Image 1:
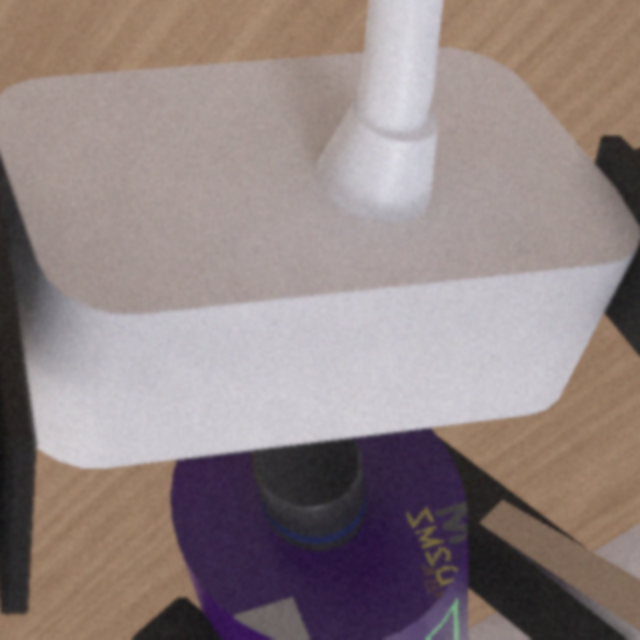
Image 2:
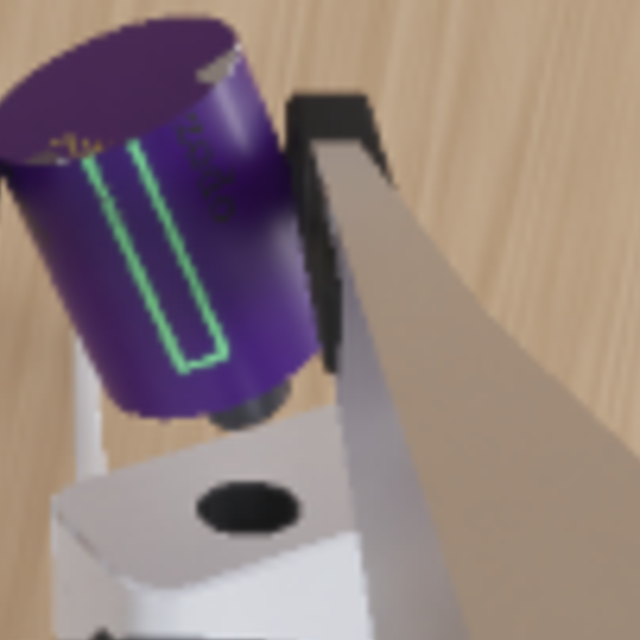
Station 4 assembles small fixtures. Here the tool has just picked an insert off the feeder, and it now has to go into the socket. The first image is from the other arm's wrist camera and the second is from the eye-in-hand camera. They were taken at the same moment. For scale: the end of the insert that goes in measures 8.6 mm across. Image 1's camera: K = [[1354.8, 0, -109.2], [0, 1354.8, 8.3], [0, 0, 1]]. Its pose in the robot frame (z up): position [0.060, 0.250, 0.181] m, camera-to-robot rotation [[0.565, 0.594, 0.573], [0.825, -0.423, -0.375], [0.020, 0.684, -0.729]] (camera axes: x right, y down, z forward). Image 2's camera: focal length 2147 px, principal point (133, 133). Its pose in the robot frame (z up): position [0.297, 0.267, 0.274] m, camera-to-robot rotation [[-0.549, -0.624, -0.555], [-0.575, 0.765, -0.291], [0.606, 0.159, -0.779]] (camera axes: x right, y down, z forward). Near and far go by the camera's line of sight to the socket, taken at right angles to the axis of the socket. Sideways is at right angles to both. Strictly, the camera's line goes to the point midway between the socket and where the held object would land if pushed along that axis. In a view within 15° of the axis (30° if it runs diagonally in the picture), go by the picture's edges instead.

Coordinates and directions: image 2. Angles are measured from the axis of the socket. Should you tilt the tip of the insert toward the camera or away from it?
toward

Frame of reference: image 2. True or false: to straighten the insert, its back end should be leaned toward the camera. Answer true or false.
false

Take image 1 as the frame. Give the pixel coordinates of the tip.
(305, 457)

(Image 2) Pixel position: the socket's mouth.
(248, 507)

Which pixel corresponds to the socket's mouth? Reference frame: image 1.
(319, 335)

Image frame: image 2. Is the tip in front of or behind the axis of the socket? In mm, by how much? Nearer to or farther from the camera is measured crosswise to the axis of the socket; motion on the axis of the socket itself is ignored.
In front, 2.1 mm

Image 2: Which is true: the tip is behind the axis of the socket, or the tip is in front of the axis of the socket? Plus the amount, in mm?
In front, 2.1 mm

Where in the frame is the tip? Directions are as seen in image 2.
(249, 402)

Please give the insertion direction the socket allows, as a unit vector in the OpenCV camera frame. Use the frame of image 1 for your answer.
[0.04, -0.81, -0.59]

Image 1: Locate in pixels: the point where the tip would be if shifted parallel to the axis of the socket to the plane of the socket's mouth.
(343, 353)

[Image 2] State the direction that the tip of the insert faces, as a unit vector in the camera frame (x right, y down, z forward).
[0.37, 0.83, 0.43]

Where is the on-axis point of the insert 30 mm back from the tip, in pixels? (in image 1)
(332, 600)

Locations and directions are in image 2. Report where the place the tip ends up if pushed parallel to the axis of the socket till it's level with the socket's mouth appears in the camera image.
(249, 519)

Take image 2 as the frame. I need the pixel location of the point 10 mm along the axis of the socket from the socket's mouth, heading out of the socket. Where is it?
(248, 417)

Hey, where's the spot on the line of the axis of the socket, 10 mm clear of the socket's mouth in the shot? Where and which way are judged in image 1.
(290, 418)
